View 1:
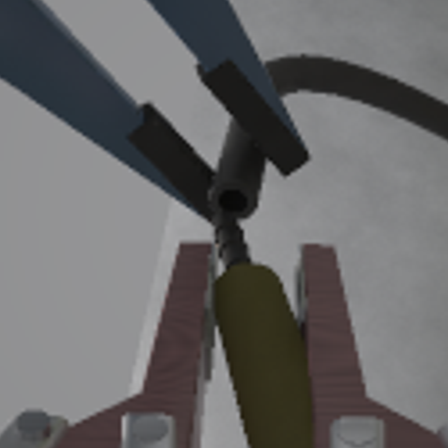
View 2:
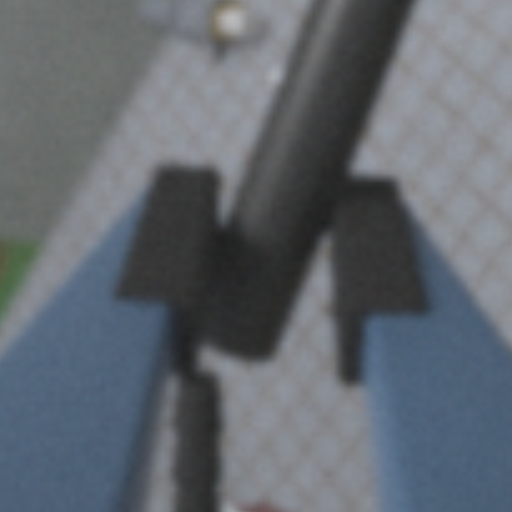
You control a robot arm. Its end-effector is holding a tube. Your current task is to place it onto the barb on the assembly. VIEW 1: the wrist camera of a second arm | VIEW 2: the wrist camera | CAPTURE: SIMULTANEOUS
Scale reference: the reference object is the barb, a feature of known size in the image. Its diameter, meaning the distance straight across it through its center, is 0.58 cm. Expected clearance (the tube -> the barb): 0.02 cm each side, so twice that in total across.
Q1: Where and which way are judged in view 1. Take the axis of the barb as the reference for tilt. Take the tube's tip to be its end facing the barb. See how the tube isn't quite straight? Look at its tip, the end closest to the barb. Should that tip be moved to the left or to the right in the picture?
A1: Right
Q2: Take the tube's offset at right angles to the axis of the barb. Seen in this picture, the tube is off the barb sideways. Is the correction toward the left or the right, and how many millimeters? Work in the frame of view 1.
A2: Toward the left, 2.9 mm
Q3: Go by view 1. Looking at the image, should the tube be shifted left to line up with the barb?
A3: Yes
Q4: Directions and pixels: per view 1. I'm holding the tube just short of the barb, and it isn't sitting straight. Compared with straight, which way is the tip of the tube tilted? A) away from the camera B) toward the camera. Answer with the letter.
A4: A
